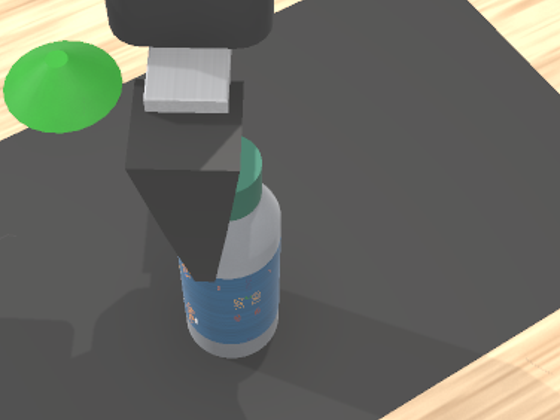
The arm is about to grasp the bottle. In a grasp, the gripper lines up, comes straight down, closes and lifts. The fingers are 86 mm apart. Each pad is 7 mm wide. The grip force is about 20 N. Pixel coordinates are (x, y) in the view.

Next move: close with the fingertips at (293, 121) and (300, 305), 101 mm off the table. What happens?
The fingers miss it, and close on air.
